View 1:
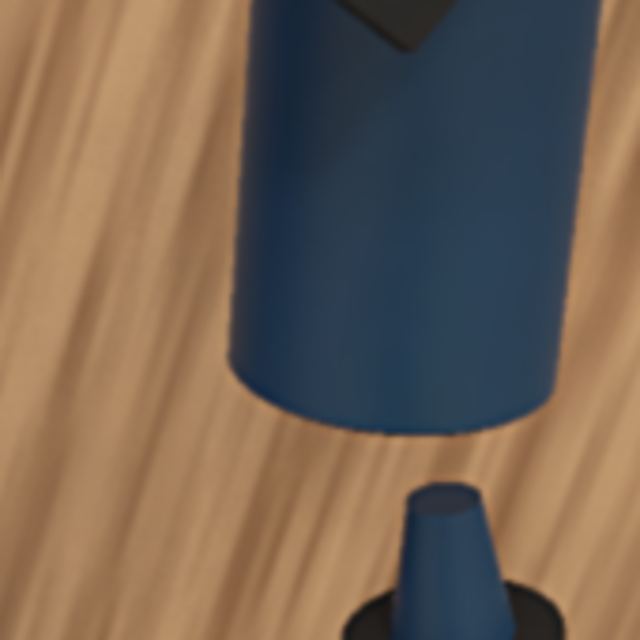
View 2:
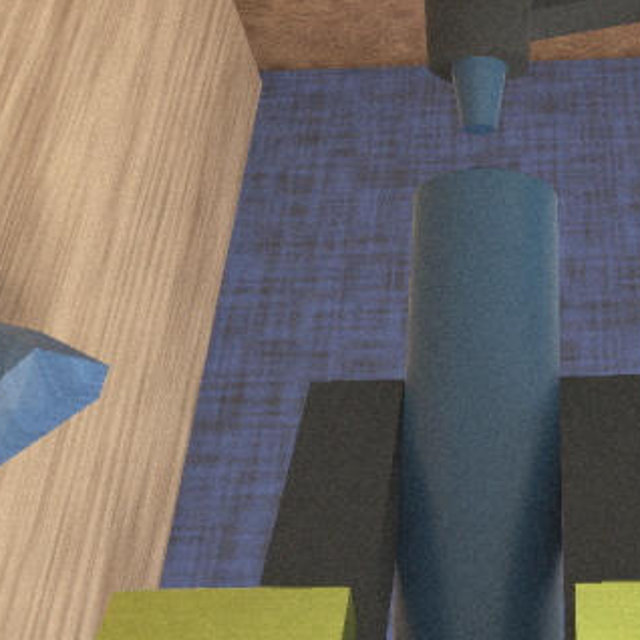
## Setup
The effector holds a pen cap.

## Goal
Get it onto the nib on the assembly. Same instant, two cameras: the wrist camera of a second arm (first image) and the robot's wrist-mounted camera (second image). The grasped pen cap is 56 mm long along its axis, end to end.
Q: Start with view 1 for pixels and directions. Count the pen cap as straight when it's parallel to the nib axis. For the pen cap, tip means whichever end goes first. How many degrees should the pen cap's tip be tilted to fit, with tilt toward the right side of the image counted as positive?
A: 9°

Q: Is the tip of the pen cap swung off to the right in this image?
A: No.

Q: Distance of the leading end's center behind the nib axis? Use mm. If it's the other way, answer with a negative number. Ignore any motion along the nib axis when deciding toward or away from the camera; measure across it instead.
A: 0
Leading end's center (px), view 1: (392, 369)
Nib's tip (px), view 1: (443, 498)
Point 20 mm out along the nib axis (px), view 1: (420, 149)
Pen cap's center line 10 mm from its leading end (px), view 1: (409, 191)
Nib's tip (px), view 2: (479, 129)
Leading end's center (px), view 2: (486, 197)
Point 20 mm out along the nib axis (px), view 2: (480, 291)
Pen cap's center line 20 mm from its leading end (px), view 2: (483, 357)
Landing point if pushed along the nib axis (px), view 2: (485, 134)
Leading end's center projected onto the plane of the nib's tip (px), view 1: (402, 505)
